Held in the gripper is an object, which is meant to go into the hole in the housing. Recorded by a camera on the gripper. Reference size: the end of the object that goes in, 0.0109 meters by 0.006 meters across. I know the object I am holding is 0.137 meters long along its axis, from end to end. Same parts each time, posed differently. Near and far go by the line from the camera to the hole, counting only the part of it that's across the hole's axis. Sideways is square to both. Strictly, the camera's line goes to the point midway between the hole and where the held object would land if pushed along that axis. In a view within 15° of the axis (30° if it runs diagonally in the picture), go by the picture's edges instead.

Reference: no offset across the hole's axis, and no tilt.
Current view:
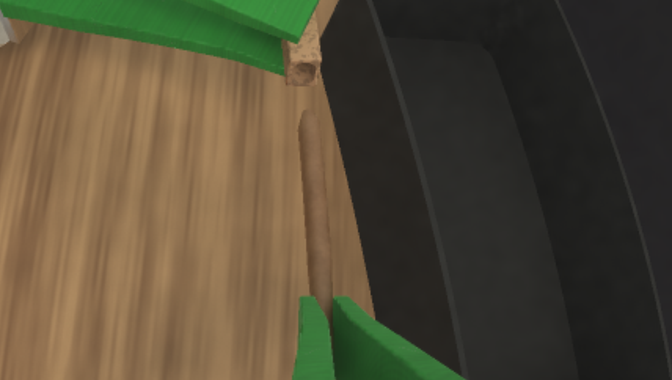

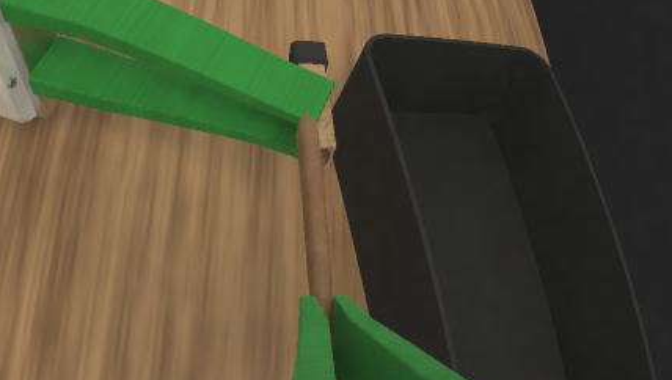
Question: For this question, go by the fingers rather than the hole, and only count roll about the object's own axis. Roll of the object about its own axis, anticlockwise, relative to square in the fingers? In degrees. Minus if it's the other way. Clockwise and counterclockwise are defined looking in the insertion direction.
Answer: 0
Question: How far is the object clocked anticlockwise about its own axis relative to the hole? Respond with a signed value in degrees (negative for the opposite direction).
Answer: 0
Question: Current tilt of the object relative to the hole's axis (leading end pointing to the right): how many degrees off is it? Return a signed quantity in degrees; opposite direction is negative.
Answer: 0
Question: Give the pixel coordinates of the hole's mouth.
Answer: [318, 158]
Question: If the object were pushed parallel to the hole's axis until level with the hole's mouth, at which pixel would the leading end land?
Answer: [305, 119]

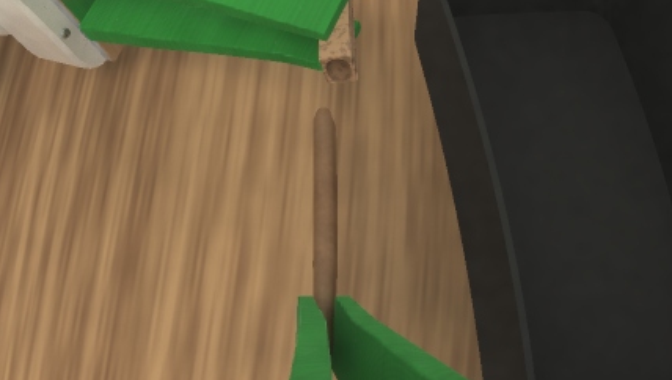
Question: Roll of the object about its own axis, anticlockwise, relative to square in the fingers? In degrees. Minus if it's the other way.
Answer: 20
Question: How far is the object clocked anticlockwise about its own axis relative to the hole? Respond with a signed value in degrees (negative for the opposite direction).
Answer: 0
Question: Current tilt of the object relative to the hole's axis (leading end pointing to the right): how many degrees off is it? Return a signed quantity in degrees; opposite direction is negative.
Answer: 0
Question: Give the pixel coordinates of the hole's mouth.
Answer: [339, 70]
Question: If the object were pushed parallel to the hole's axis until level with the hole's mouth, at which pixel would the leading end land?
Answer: [323, 73]

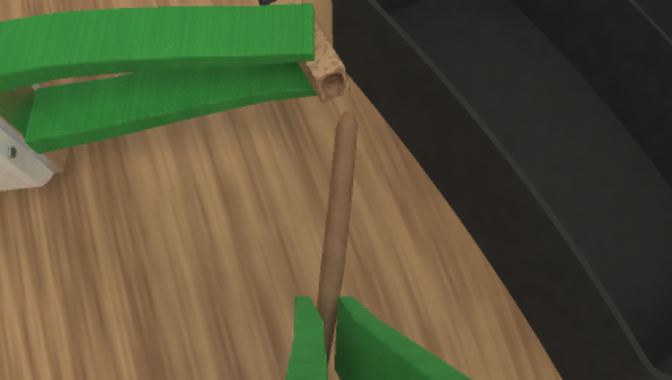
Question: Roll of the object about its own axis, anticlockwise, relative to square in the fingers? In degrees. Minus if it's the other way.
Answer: 1
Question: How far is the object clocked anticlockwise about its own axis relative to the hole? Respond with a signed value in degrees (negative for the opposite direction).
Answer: -17
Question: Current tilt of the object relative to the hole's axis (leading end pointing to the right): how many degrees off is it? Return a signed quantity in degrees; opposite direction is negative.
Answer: 30
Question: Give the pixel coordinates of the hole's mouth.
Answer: [333, 85]
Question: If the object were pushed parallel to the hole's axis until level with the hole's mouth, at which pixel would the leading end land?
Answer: [331, 89]

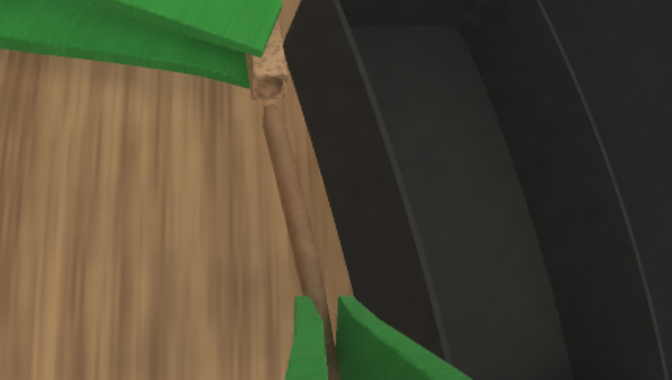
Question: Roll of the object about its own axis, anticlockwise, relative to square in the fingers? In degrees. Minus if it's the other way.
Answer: 2
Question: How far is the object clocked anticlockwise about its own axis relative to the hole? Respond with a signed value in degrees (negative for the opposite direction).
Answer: 3
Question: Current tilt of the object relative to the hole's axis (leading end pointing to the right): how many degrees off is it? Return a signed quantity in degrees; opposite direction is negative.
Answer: -5
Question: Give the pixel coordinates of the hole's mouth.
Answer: [269, 87]
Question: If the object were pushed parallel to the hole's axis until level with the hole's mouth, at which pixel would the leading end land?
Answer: [266, 85]

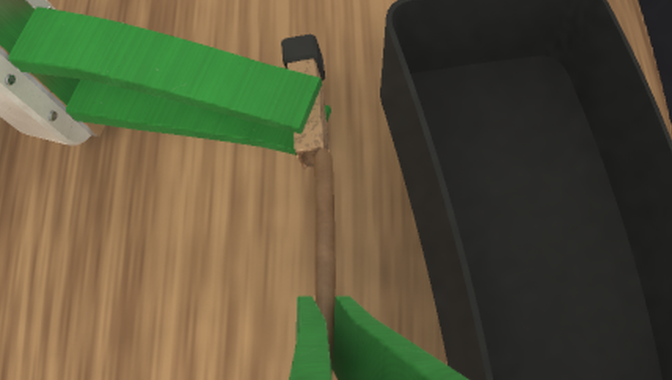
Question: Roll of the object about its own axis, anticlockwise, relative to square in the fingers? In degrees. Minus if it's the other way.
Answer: 9
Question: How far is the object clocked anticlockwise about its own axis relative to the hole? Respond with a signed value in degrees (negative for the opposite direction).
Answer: -9
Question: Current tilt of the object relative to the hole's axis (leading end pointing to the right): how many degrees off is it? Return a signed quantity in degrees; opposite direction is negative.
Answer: 3
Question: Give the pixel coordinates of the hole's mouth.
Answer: [313, 159]
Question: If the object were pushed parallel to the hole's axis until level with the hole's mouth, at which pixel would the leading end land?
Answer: [323, 152]

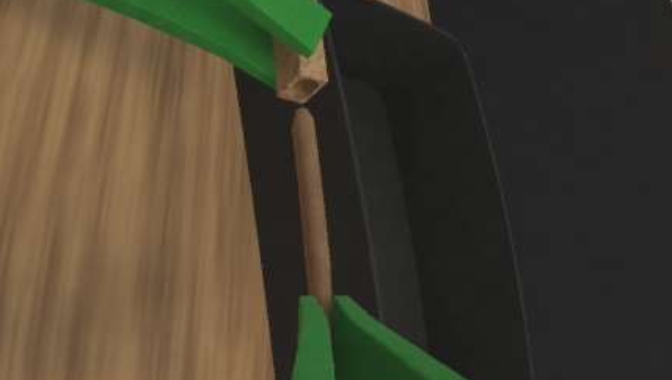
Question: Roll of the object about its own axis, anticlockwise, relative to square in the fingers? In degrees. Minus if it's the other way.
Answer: 1
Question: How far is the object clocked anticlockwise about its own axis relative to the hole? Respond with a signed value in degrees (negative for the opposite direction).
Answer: 26
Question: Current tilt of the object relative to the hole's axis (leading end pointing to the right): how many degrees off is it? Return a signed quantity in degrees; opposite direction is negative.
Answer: -2
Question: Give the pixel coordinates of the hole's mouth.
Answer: [302, 89]
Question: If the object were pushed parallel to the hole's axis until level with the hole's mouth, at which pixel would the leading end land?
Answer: [299, 92]

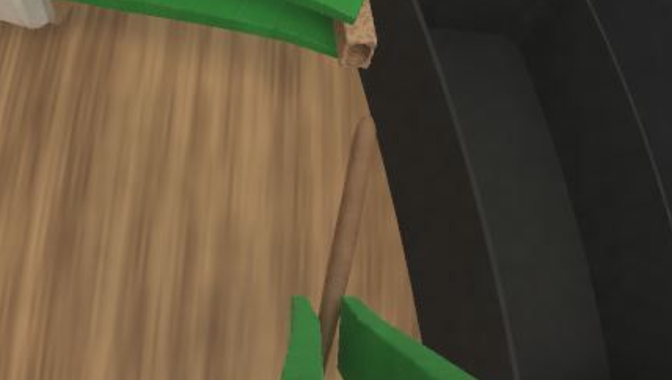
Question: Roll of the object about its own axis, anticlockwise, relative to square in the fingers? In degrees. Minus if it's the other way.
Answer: 0
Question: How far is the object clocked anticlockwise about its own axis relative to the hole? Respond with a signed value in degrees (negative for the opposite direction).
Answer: -1
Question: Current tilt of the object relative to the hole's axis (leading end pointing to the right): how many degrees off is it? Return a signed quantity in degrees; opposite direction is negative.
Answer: 15
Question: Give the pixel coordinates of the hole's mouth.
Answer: [357, 55]
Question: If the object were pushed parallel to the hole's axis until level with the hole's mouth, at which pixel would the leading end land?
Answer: [357, 59]
